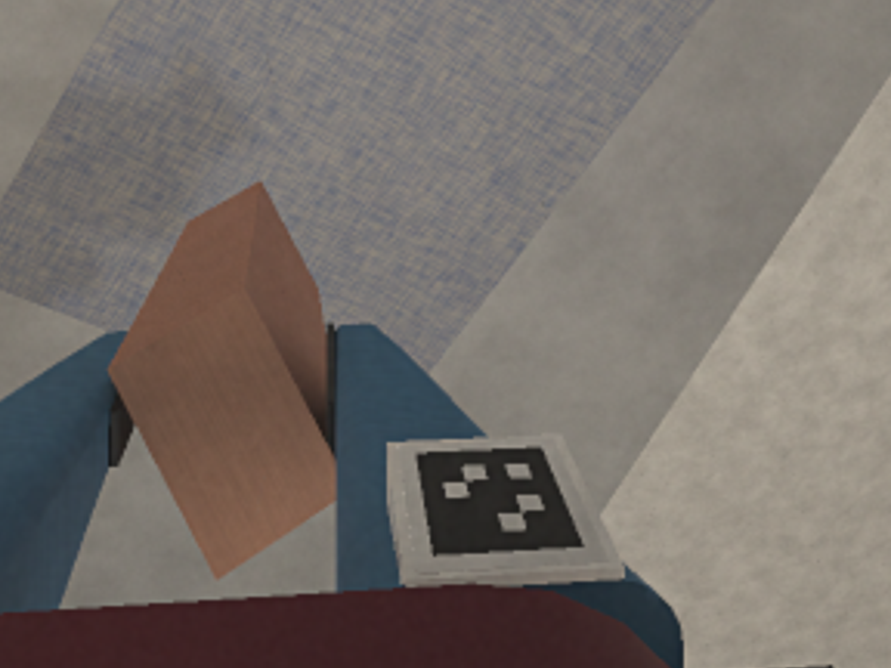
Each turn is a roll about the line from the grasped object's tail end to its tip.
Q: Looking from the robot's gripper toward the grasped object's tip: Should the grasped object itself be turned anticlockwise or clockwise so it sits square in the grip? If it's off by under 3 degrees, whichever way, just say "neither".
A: clockwise
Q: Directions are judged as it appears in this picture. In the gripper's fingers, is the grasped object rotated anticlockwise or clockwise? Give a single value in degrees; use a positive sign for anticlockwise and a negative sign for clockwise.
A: 29
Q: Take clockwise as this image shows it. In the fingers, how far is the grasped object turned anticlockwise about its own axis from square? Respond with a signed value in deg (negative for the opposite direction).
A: 29
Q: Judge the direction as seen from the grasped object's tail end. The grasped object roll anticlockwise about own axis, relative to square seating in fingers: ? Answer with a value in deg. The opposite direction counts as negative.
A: 29
